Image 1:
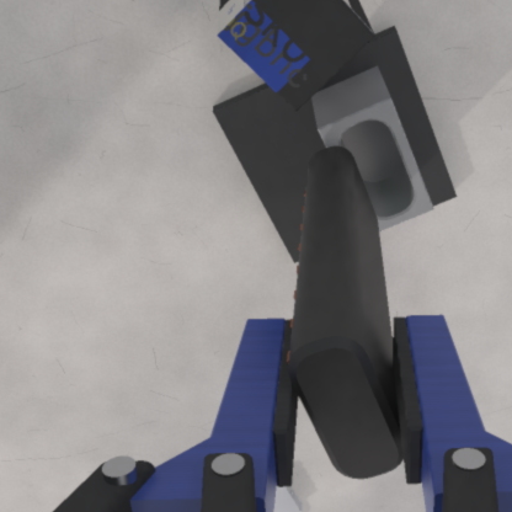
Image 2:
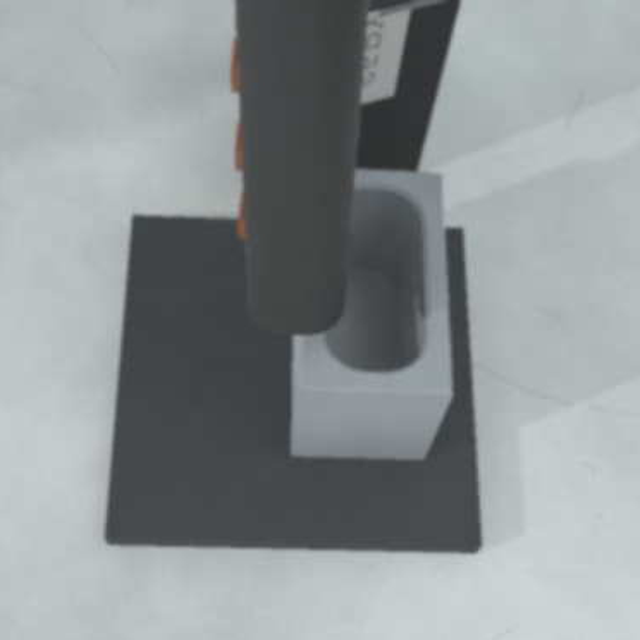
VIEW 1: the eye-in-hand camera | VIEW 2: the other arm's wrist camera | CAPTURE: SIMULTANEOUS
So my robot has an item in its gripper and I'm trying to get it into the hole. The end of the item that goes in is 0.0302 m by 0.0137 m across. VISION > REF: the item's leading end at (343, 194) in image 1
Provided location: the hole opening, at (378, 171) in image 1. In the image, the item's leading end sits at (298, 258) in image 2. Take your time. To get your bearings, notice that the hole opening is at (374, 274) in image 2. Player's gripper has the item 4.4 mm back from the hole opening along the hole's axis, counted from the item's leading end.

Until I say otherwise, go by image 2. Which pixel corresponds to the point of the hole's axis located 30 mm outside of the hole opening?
(402, 152)
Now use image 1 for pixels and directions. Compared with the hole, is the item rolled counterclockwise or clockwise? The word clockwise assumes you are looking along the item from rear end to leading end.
Clockwise
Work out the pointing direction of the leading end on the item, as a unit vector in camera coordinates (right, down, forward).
[-0.02, -0.48, 0.88]
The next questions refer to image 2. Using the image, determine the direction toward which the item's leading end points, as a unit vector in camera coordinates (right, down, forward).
[-0.02, 0.53, 0.85]
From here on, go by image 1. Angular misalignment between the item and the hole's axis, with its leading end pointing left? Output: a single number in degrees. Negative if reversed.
-3
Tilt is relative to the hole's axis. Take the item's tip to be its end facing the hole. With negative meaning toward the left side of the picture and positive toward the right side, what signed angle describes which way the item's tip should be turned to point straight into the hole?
-3°
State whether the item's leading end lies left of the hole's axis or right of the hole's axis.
Left
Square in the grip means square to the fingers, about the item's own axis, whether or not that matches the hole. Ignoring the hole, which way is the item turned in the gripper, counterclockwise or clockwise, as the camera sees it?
It's turned counterclockwise in the gripper.
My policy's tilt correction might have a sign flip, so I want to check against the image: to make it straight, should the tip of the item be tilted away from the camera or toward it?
The tip should be tilted toward the camera.
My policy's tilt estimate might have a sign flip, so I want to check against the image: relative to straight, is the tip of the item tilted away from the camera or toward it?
The tip is tilted away from the camera.
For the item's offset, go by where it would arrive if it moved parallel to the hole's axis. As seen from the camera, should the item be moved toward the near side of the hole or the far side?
near
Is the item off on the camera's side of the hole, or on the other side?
the other side
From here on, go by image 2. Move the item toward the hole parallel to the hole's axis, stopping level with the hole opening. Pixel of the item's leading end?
(297, 273)
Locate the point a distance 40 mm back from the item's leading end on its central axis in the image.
(303, 31)
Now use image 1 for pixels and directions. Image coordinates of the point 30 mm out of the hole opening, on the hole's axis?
(394, 221)
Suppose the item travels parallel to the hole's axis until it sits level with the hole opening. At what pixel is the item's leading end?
(342, 187)
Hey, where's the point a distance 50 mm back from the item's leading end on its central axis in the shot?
(345, 267)
